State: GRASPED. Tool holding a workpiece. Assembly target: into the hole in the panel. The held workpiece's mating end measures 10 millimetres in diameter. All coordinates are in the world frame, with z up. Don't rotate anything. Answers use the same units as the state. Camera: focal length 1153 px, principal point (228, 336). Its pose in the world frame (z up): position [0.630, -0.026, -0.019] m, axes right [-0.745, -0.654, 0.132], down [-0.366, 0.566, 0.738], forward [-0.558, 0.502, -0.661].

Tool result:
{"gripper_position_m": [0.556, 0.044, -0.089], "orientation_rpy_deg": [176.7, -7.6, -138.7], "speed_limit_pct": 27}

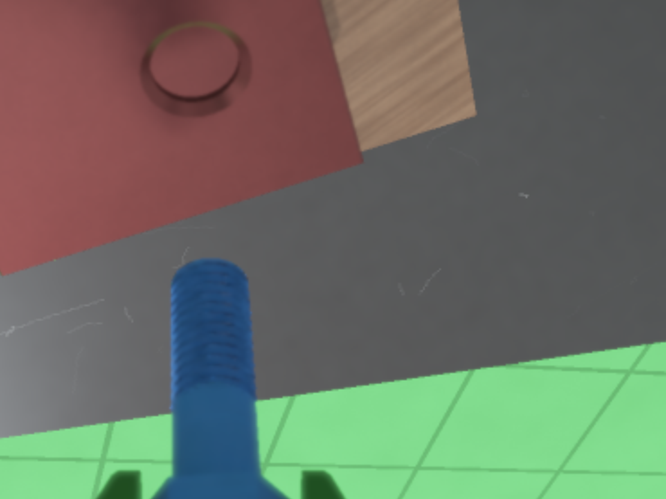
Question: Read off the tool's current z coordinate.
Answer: -0.089
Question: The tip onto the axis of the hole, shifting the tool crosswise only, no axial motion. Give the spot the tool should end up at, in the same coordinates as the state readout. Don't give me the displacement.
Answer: [0.567, 0.030, -0.089]
